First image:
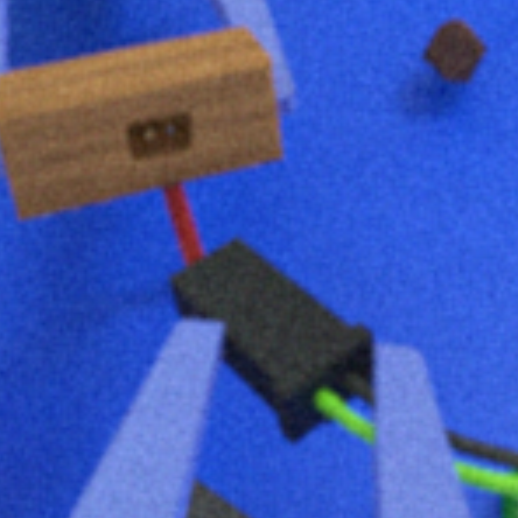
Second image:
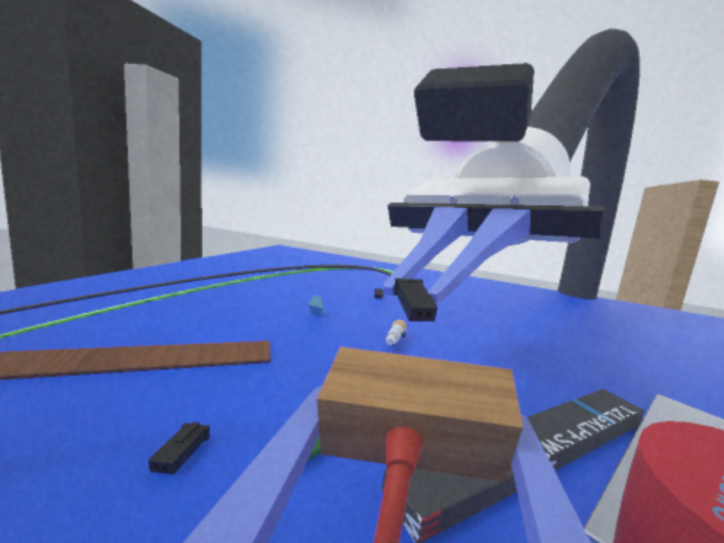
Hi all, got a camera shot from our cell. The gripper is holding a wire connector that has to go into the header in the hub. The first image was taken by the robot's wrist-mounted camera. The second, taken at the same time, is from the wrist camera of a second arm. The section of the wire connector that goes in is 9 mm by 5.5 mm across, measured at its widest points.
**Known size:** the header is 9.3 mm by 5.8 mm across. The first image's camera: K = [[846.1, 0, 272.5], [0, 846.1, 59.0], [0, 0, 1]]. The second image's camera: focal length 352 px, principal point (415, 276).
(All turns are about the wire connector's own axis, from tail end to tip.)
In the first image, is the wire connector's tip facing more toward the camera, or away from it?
Away
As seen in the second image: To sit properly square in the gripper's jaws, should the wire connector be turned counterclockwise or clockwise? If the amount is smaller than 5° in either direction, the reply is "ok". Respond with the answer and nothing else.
Counterclockwise
